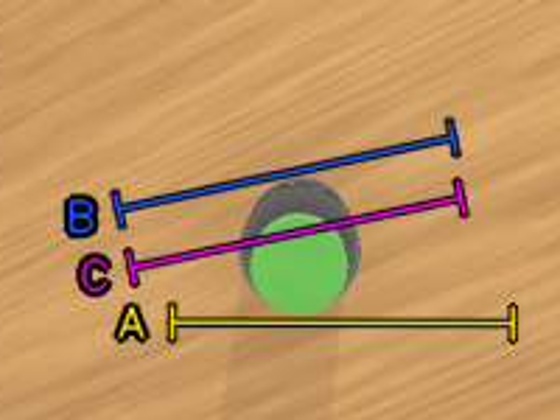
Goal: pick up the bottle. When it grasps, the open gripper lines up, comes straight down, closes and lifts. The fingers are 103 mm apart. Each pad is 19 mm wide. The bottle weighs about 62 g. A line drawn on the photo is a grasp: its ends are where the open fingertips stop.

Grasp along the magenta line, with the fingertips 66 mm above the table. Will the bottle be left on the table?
No
